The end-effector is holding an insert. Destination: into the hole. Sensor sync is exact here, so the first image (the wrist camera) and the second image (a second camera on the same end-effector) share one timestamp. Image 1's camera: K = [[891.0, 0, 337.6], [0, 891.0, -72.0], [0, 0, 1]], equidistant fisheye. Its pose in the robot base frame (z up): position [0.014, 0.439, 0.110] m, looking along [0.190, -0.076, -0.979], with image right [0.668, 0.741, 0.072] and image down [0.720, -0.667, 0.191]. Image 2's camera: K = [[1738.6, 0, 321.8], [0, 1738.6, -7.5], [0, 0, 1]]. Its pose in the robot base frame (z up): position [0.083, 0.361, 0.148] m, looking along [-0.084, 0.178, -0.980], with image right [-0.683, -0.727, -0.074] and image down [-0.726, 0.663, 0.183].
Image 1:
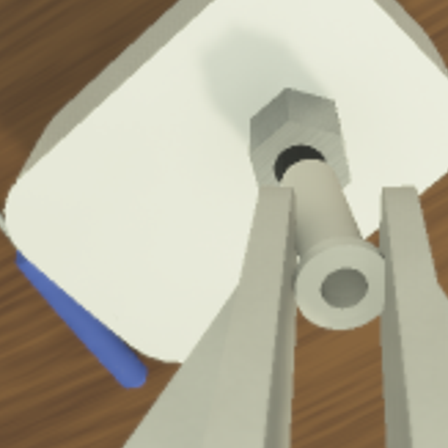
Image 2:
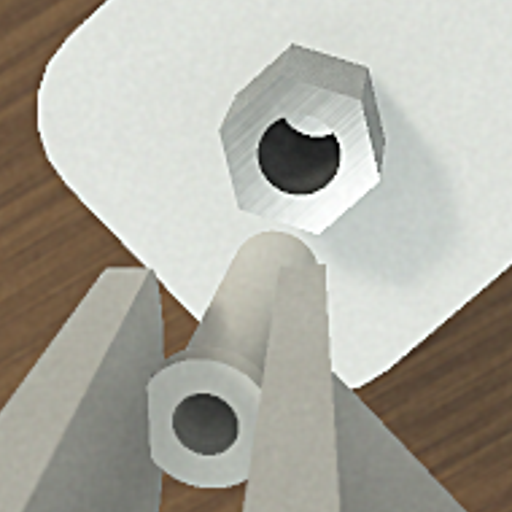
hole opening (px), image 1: (300, 168)
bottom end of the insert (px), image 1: (309, 185)
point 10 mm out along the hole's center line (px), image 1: (303, 201)
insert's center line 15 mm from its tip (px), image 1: (327, 237)
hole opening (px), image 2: (299, 155)
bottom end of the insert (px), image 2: (276, 271)
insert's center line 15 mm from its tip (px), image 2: (239, 350)
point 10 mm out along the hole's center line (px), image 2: (289, 186)
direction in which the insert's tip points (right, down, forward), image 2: [0.16, -0.25, 0.95]
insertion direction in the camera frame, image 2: [0.07, -0.18, 0.98]
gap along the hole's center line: 16 mm
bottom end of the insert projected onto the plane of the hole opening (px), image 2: (293, 212)
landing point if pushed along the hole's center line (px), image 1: (304, 134)

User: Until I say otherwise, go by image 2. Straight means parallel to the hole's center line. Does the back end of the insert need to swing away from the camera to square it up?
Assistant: No

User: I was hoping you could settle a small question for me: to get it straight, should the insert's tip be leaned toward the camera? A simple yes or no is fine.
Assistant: No

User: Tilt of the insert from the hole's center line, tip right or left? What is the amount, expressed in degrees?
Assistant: 4° right

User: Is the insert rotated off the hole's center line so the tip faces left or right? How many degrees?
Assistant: 4° right

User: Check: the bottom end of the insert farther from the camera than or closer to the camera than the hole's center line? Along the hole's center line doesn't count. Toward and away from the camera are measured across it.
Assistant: farther
